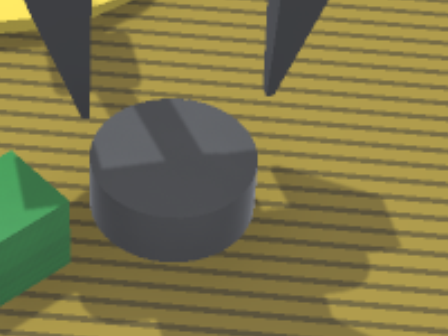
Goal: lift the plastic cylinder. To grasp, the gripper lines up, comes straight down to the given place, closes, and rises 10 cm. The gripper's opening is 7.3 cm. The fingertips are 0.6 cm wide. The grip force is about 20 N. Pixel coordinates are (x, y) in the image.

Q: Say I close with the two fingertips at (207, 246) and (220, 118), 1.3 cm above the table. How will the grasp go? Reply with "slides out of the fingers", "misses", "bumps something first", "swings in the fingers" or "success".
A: success
